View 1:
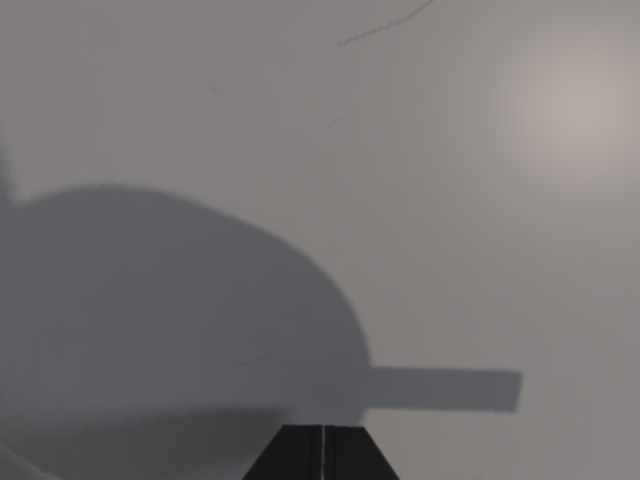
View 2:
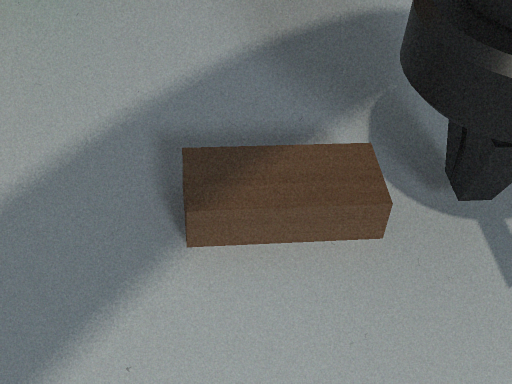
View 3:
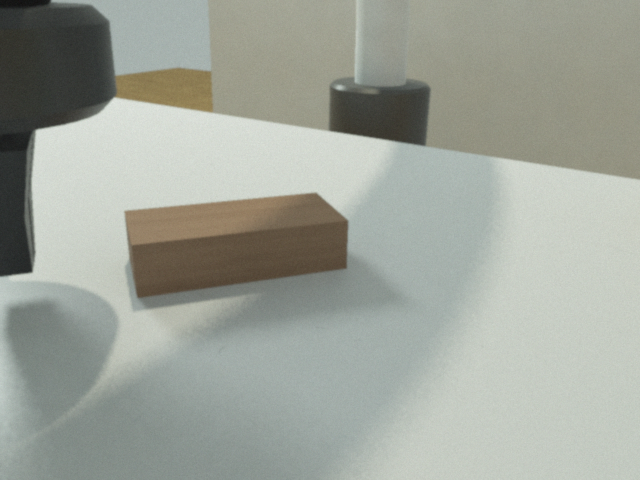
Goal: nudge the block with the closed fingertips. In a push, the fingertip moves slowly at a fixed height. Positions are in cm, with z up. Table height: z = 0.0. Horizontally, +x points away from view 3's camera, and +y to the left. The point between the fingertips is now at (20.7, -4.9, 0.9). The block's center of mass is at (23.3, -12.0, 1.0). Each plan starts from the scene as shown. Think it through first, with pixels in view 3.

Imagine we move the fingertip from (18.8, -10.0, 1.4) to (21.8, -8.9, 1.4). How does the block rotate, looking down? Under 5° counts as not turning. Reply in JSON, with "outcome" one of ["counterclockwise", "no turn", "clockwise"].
Center of mass: (235, 239)
Path: (150, 283) to (140, 245)
Looking along the push, its line passes 3.5 cm left of the center of mass.
Pushing on the left turns it clockwise.
Answer: {"outcome": "clockwise"}

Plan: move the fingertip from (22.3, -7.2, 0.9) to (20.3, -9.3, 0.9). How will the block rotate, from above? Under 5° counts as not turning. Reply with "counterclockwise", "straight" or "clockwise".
Center of mass: (235, 239)
Path: (98, 251) to (141, 276)
Looking along the push, its line passes 4.1 cm right of the center of mass.
Pushing on the right turns it counterclockwise.
Answer: counterclockwise
